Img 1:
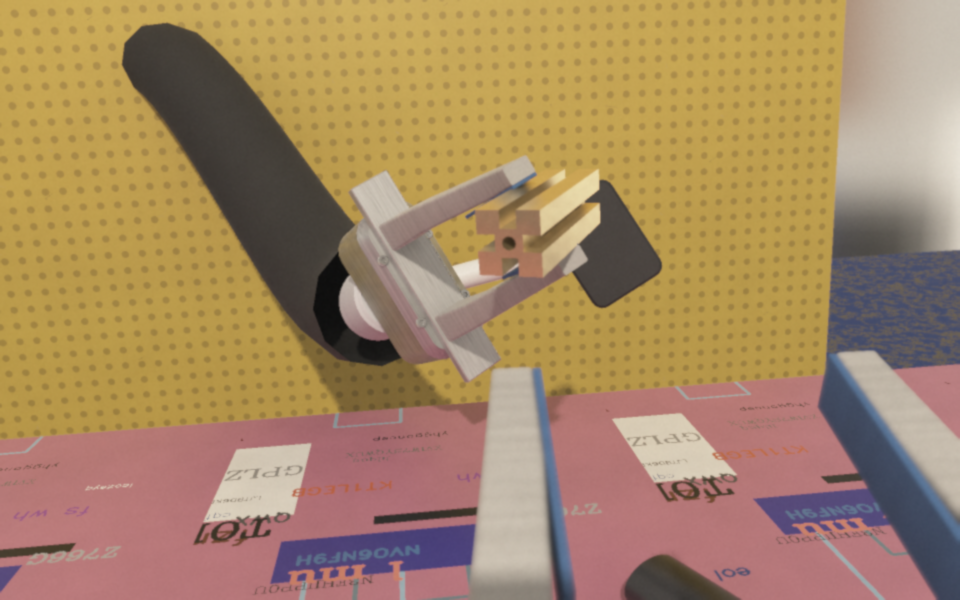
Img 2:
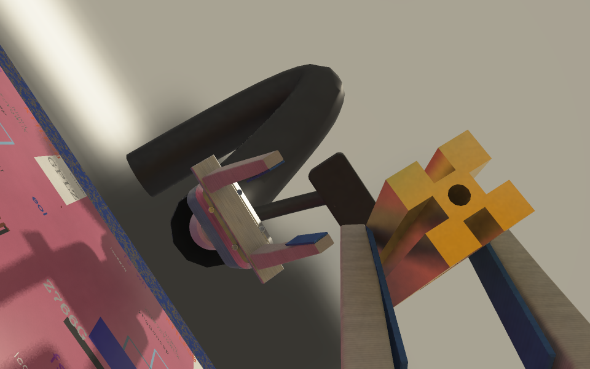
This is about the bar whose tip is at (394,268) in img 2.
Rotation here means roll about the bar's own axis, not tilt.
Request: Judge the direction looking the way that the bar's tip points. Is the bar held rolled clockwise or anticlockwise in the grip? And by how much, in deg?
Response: 29.3 degrees anticlockwise
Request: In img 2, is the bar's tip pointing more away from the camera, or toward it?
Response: away
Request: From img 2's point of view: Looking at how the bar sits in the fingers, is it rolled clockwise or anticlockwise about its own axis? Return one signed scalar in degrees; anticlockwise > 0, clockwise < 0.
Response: 29.3
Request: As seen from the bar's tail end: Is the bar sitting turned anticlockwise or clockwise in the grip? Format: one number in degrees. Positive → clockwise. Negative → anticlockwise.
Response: -29.3
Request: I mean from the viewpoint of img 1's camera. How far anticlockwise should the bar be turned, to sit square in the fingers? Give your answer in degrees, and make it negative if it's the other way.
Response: 29.3
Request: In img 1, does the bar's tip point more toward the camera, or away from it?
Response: toward
